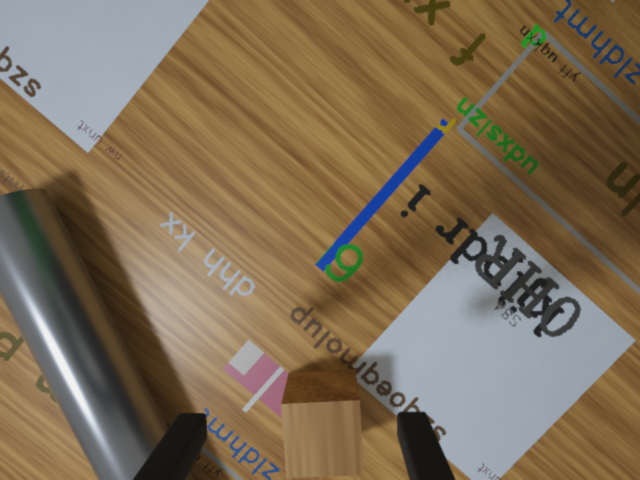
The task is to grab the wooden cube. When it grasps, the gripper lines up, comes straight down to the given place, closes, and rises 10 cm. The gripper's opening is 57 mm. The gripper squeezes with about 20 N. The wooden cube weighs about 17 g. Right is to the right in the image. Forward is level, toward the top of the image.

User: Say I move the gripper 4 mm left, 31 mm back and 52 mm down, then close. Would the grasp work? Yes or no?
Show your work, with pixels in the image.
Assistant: Open fingertips: [234, 430] and [368, 429]
Their height above the table: 15 mm
Way in: clear.
The fingers overlap it by 16 mm from their tips.
Width at the pads: 30 mm
Once gripped, the pads press on it head-on.
Weight: about 17 g
Center of mass: [323, 419], 5 mm horizontally from the middle of where it's gripped
The pads can hold that.
Answer: Yes
